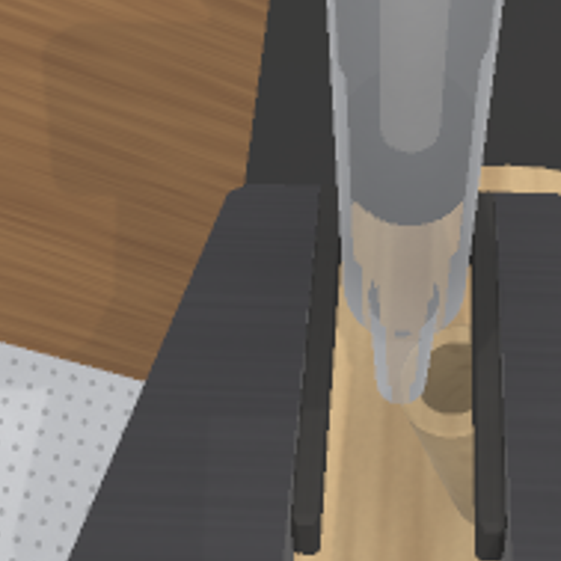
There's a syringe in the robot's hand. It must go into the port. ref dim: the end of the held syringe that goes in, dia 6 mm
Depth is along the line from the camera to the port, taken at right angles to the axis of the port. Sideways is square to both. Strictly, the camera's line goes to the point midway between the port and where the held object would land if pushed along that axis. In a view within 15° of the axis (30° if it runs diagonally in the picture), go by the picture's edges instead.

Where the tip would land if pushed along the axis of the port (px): (410, 398)
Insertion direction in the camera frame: [0.24, 0.65, 0.72]
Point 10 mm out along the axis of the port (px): (432, 330)
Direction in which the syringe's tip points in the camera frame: [0.00, 0.56, 0.83]
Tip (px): (400, 379)
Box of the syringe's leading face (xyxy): [376, 355, 425, 404]
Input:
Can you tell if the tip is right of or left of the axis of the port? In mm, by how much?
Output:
4.8 mm left
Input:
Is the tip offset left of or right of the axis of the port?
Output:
Left
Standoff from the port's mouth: 4.1 mm
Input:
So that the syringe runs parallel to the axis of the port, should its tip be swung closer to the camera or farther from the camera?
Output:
Closer
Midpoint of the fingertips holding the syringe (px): (406, 204)
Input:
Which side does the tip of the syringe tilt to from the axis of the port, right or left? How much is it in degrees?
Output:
10 degrees left
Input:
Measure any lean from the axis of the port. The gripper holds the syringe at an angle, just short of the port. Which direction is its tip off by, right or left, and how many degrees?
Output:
Left, 10 degrees
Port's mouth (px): (454, 377)
